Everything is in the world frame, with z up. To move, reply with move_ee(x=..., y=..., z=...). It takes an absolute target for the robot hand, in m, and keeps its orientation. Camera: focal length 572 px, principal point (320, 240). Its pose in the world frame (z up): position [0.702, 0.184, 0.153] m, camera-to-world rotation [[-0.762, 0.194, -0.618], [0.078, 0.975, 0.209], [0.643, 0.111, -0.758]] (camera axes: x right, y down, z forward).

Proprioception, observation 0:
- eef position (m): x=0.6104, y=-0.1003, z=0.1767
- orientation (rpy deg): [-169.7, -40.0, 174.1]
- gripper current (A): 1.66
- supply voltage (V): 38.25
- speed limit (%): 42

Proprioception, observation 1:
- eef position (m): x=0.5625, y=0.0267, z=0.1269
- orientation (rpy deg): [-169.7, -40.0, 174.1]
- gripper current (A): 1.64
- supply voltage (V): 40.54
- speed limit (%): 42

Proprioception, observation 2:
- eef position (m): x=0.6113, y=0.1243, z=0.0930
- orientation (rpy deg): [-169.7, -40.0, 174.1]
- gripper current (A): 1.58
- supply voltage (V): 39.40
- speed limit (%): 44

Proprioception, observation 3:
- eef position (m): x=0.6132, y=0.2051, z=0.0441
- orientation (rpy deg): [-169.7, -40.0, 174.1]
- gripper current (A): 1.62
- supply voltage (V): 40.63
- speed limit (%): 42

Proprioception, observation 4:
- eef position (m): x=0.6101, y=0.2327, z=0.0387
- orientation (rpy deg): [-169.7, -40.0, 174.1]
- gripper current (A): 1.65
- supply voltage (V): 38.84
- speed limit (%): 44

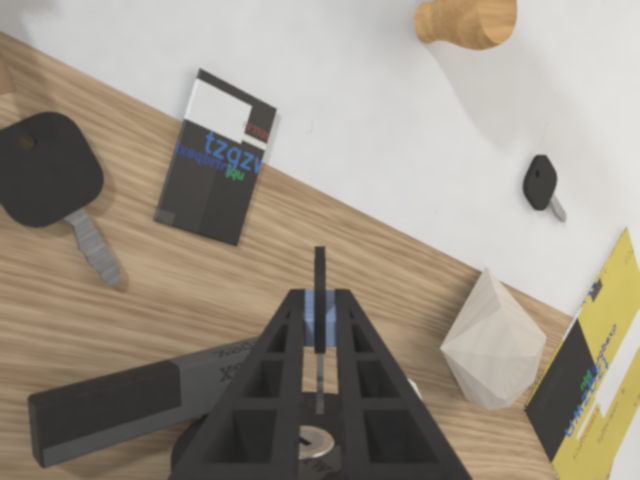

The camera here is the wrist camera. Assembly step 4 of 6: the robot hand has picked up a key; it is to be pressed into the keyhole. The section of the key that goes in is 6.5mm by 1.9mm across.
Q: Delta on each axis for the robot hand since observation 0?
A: x=-0.0003, y=0.3330, z=-0.1380
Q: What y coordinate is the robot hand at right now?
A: 0.2327 m
